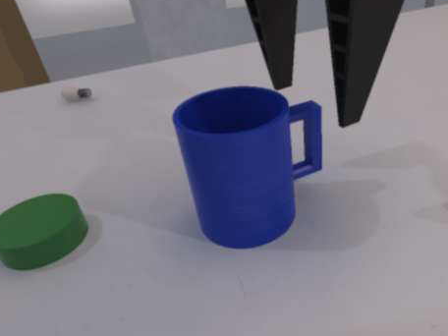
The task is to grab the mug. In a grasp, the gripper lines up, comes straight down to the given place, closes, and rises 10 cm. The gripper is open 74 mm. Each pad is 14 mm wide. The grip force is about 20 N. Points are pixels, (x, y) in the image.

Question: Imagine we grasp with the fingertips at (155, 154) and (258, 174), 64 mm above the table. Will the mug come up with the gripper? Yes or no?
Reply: No
